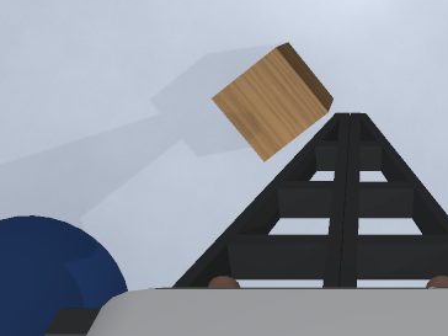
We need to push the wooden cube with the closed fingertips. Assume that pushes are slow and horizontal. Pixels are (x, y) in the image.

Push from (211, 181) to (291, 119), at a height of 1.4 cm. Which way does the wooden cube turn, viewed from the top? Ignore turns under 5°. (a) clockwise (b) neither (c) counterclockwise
c
